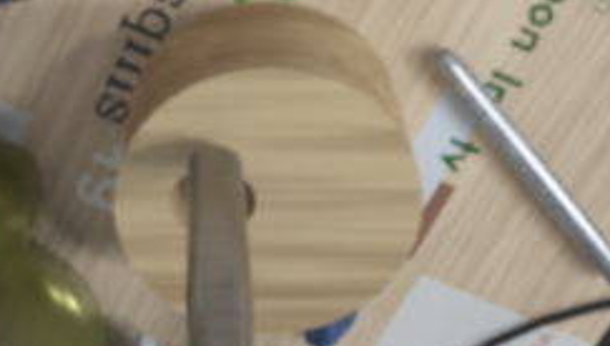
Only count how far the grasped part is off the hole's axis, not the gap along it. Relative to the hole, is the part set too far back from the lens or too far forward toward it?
Too far forward toward the lens, 12 mm.

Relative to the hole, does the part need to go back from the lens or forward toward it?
Back from the lens, 12 mm.

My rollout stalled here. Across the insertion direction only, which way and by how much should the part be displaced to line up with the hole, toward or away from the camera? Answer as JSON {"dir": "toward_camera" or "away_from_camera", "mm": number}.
{"dir": "away_from_camera", "mm": 12}

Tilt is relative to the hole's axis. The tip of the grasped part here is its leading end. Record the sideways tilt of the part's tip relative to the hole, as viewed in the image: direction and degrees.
Left, 2°

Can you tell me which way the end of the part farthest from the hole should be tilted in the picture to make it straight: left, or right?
Left

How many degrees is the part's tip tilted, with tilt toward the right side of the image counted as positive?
-2°
